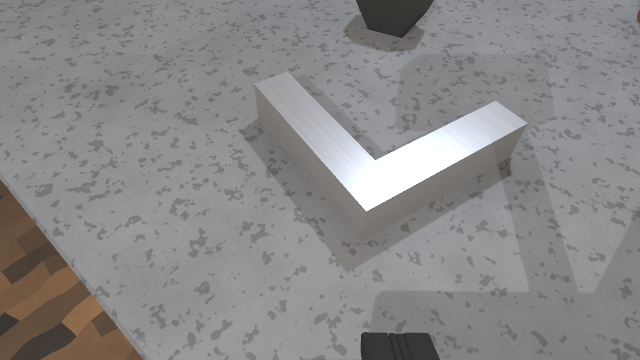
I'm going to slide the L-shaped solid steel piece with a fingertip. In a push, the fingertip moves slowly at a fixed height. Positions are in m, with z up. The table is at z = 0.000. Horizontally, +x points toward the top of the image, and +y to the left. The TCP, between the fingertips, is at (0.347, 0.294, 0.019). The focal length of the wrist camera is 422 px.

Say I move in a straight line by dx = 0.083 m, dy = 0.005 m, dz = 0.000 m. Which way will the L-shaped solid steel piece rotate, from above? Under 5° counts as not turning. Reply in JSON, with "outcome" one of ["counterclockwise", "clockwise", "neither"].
{"outcome": "clockwise"}

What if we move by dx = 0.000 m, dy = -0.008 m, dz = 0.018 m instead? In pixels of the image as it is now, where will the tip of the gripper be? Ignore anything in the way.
(426, 324)
